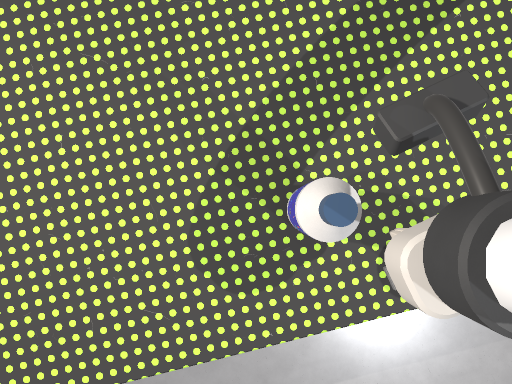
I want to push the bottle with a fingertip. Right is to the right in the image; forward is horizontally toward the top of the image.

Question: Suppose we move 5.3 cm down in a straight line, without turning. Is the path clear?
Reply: Yes
